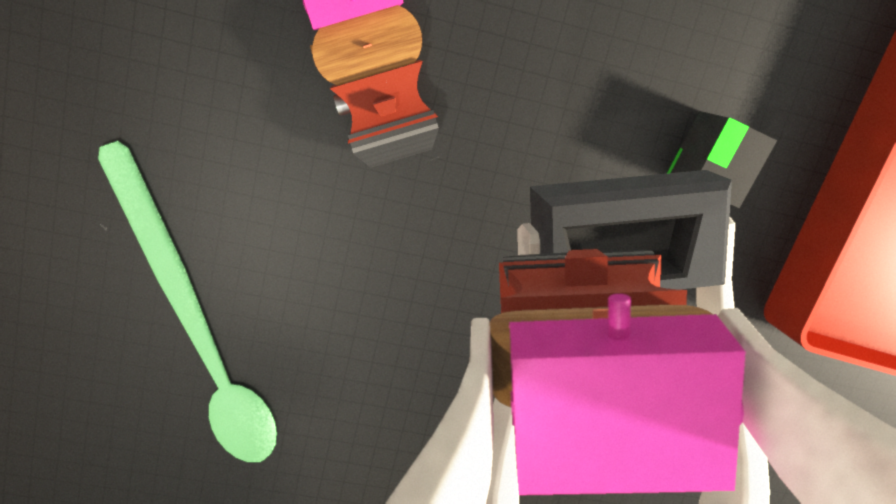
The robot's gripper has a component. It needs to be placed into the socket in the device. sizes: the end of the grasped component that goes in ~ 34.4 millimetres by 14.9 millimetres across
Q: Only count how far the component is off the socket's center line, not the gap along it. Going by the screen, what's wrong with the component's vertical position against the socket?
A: It's low
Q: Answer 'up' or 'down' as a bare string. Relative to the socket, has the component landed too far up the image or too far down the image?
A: down
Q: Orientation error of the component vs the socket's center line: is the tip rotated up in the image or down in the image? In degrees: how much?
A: up, 1°
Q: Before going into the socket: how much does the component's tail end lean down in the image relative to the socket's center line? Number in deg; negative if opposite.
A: 1
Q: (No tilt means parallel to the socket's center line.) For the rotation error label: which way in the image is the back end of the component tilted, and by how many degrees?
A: Left, 10°
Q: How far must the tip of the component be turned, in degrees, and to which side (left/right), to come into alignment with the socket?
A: 10 degrees, left
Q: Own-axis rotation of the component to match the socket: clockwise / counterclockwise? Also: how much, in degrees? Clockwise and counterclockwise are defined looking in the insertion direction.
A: 0°
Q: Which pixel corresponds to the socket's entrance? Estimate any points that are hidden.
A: (632, 252)
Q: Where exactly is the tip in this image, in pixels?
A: (573, 273)
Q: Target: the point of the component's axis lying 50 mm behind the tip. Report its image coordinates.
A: (606, 368)
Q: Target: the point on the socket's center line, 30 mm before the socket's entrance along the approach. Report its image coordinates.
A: (683, 292)
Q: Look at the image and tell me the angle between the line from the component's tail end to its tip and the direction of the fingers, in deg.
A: 0°
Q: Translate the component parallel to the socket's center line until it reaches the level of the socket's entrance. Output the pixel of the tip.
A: (563, 262)
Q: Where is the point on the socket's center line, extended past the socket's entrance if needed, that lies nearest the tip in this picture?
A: (645, 262)
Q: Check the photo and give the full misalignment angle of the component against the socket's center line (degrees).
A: 10°
